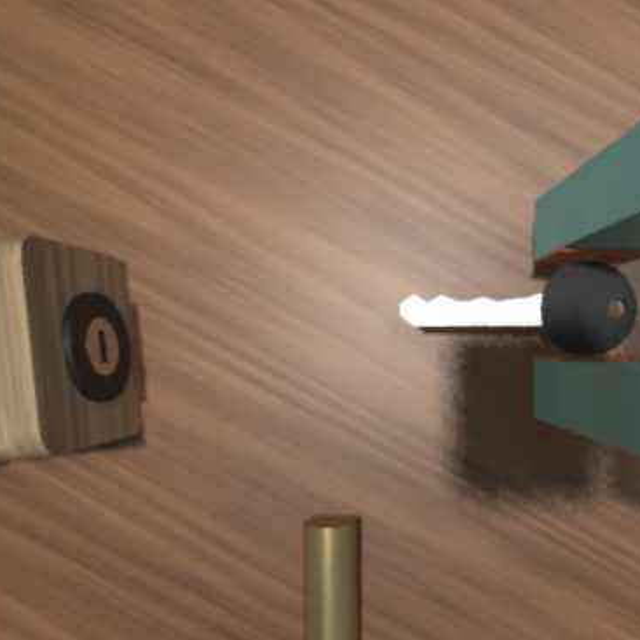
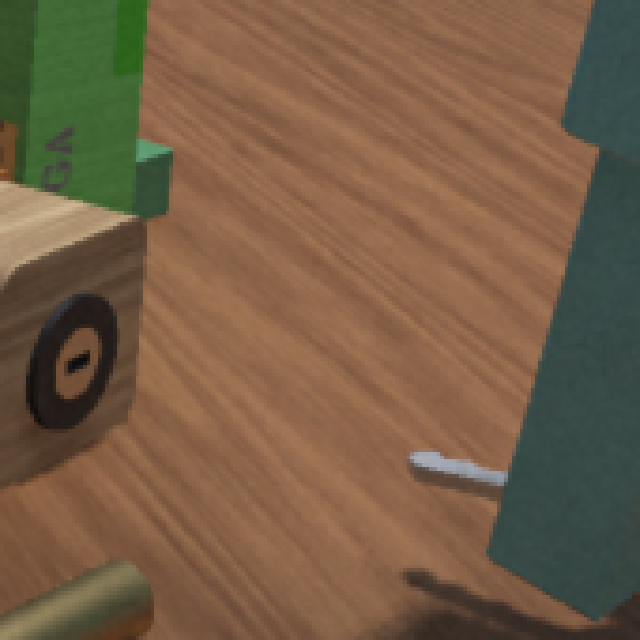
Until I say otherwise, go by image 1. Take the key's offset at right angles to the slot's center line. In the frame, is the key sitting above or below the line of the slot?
Above
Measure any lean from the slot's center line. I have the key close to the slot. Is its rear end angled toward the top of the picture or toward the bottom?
Bottom
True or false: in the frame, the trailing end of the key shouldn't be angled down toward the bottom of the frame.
True
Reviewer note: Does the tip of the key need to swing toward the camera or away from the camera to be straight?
The tip needs to swing 6.3° toward the camera.
